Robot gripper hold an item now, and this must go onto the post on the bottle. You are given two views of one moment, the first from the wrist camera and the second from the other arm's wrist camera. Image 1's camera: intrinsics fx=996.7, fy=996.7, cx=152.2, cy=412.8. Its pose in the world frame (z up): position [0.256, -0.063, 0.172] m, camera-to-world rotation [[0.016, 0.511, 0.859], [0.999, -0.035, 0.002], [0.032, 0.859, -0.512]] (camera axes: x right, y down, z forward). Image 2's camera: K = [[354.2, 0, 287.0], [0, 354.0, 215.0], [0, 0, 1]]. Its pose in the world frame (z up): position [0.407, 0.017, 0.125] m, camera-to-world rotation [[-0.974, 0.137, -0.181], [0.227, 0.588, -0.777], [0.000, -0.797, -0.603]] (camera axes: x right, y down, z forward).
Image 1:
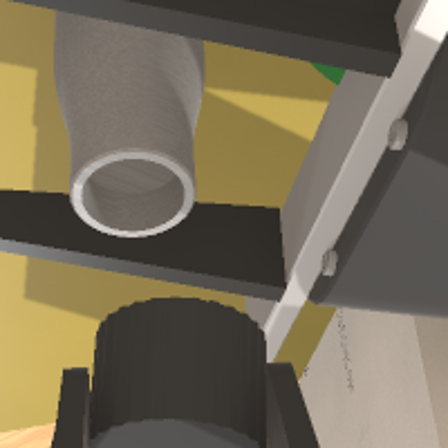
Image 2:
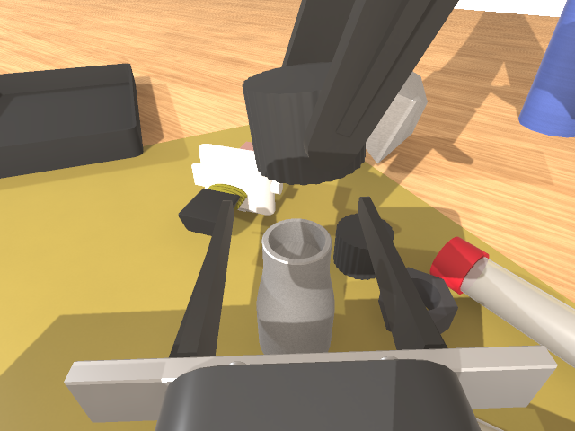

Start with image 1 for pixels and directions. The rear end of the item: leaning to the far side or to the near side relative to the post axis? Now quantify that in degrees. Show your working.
Leading end at x=180, y=341
10 mm back along its center line: x=178, y=399
If it were straight, that would be at x=183, y=396
The difference has a component of 3.3 px to the far side
At about 3.47 px/mm, that's 3.3 / 3.47 = 1.0 mm
Its rear end leans asin(1.0 / 10) = 6° that way, so its leading end points to the near side
=> 6° to the far side

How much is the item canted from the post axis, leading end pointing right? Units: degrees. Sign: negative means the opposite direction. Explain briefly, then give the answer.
Leading end at x=180, y=341
10 mm back along its center line: x=178, y=399
If it were straight, that would be at x=183, y=396
The difference has a component of 5.6 px left
At about 6.62 px/mm, that's 5.6 / 6.62 = 0.8 mm
Its rear end leans asin(0.8 / 10) = 5° that way, so its leading end points right
=> 5

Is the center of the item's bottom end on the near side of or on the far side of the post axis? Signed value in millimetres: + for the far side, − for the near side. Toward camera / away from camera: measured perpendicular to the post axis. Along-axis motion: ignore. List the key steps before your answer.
Image 1: leading end at x=180, y=341, post at x=133, y=196
Image 2: leading end at x=310, y=158, post at x=296, y=239
Let g be the gap along the axis, d the offset away from image 1's camera, and s the offset to the right in image 1
s ≈ 6.8 mm
In image 1 it looks 22.2 mm out along the axis: 0.73 g + 0.68 d - 0.02 s = 22.2
In image 2 it looks 2.8 mm across the axis (right is positive): -0.96 d + 0.27 s = 2.8
Solving: g = 31.5 mm, d = -1.0 mm
=> -1.0

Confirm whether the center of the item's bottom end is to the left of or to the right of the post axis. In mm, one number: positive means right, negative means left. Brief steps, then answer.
Leading end at x=180, y=341, post at x=133, y=196
Gap along the axis ≈ 31.6 mm
Pushed straight on, it lands at x=172, y=190
Its miss has a component of 39.3 px right
Scale that way ≈ 5.8 px/mm
Offset = 39.3 / 5.8 = 6.8 mm
=> 6.8

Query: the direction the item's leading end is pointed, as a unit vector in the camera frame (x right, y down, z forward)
[0.05, -0.90, 0.42]

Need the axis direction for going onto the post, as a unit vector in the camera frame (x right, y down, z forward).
[-0.03, -0.86, 0.51]

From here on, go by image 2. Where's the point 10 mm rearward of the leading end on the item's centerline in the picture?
x=306, y=118

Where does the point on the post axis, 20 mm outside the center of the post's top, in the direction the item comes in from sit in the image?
x=298, y=184

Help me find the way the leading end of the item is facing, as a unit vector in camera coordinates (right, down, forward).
[0.11, 0.83, 0.55]

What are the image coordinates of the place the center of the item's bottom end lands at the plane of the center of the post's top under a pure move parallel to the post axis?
x=306, y=252
